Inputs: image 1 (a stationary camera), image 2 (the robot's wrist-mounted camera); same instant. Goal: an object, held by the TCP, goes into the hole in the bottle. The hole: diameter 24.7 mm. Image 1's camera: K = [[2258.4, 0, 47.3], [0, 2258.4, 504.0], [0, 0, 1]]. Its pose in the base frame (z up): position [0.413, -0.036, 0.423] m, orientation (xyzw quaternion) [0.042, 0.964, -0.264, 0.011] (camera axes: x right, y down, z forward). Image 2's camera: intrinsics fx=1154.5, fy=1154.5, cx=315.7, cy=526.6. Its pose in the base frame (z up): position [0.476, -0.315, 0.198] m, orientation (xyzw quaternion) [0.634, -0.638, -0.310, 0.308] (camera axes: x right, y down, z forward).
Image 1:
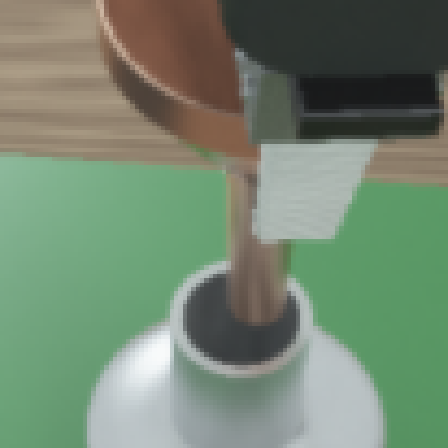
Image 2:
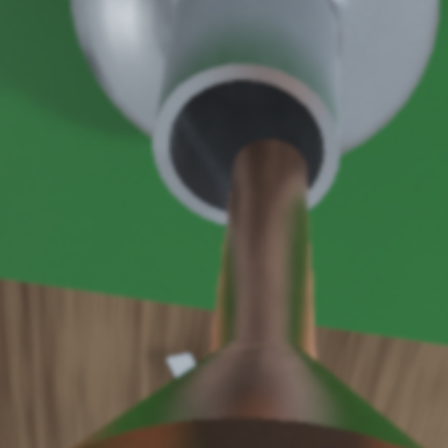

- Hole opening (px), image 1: (241, 317)
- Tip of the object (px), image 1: (257, 301)
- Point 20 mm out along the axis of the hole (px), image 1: (244, 259)
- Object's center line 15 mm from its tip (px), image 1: (259, 258)
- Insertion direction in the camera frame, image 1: [0.04, 0.51, 0.86]
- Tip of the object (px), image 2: (270, 172)
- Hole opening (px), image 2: (246, 151)
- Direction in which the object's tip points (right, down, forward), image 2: [0.00, -0.79, 0.62]
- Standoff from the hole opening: 0.2 mm
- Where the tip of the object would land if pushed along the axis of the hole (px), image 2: (270, 171)
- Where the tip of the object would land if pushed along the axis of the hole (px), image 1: (257, 302)

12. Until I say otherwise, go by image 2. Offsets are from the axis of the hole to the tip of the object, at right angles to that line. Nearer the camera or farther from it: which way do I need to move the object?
Nearer the camera.

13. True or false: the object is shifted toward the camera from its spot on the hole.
False

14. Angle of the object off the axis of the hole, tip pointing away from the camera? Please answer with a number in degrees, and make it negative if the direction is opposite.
0

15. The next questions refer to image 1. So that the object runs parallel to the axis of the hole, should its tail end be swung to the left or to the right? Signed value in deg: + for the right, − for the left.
0
